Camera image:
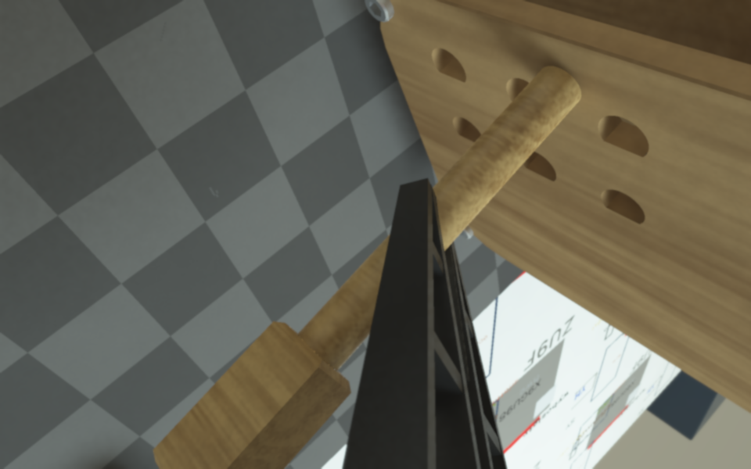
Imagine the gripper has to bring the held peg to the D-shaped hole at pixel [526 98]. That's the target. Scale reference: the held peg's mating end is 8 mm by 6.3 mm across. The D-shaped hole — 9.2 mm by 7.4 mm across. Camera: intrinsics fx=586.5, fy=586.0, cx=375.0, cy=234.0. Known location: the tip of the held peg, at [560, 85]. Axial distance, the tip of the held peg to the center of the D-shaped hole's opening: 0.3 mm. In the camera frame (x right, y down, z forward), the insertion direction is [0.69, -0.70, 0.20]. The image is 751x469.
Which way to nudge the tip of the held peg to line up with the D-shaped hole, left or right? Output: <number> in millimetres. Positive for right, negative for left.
-3
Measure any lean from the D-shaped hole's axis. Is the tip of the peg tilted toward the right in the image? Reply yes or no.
no
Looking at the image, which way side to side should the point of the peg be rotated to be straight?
Right
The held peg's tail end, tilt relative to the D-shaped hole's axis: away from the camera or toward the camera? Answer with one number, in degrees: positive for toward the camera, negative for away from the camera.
-2
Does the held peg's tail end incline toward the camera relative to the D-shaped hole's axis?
No
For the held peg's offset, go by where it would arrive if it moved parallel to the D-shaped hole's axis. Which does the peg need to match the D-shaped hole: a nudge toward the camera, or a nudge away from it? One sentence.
It needs a nudge away from the camera.
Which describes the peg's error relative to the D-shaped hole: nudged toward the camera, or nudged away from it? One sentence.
It's nudged toward the camera.
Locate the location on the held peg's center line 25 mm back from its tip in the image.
[462, 192]
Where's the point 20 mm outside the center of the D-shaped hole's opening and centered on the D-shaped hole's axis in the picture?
[453, 172]
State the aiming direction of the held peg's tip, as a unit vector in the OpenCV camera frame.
[0.67, -0.72, 0.17]
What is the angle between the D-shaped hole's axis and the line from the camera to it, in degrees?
59
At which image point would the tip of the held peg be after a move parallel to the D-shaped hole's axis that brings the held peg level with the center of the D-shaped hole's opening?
[561, 84]
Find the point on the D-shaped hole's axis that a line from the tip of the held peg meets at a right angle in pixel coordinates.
[525, 99]
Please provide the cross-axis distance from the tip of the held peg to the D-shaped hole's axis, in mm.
11
